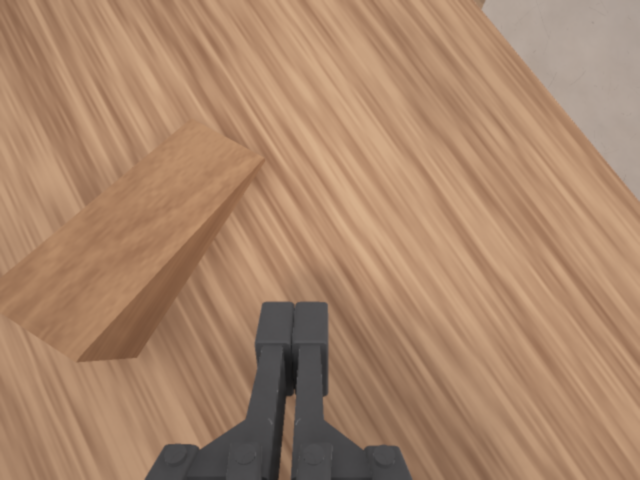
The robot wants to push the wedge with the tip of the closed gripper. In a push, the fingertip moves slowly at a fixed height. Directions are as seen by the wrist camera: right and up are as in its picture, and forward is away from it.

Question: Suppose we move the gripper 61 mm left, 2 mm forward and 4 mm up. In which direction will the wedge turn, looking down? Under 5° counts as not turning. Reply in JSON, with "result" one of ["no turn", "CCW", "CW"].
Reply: {"result": "CW"}

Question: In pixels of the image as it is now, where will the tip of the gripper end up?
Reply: (115, 316)

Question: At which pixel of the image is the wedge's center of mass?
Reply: (132, 253)

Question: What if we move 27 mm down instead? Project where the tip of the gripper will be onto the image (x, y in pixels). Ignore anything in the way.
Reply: (296, 410)

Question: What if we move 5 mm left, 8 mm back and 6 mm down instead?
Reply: (279, 354)
